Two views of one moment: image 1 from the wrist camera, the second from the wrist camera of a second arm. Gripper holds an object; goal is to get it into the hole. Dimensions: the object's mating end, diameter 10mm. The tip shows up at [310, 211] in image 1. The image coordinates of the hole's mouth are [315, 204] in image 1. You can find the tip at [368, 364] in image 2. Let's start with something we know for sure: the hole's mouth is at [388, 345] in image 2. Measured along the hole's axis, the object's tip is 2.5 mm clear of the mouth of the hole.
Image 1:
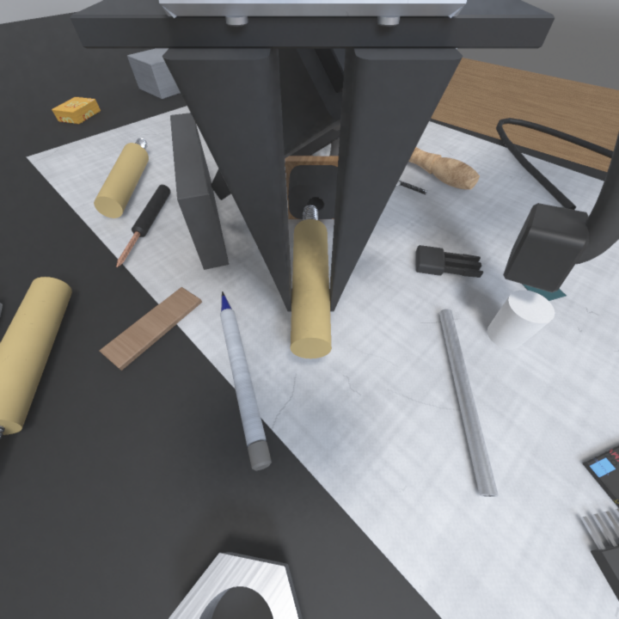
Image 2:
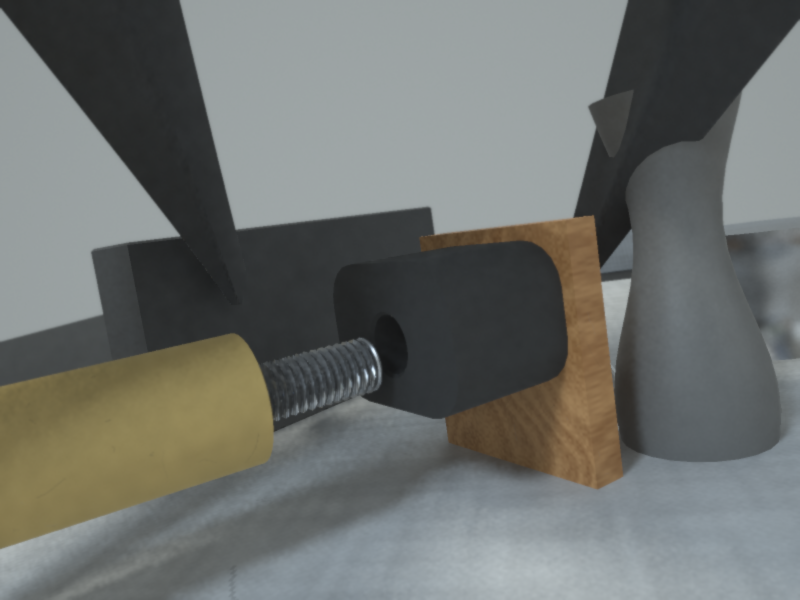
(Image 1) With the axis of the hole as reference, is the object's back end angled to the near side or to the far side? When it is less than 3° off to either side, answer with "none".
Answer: none

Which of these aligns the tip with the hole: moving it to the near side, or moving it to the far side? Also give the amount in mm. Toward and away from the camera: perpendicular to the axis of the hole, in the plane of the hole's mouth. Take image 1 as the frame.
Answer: Near side, 3.1 mm
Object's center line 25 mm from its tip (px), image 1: [310, 235]
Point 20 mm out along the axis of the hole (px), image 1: [316, 223]
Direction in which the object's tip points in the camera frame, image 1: [0.00, -0.79, 0.61]
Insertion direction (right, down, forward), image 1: [0.00, -0.79, 0.61]
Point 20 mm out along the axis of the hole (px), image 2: [283, 372]
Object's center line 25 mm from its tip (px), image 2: [233, 401]
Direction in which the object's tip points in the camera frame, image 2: [0.82, -0.18, 0.54]
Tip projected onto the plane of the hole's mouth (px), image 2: [380, 360]
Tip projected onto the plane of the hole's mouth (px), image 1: [310, 208]

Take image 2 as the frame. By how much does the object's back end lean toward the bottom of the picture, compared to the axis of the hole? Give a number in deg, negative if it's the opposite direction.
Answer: 0.0
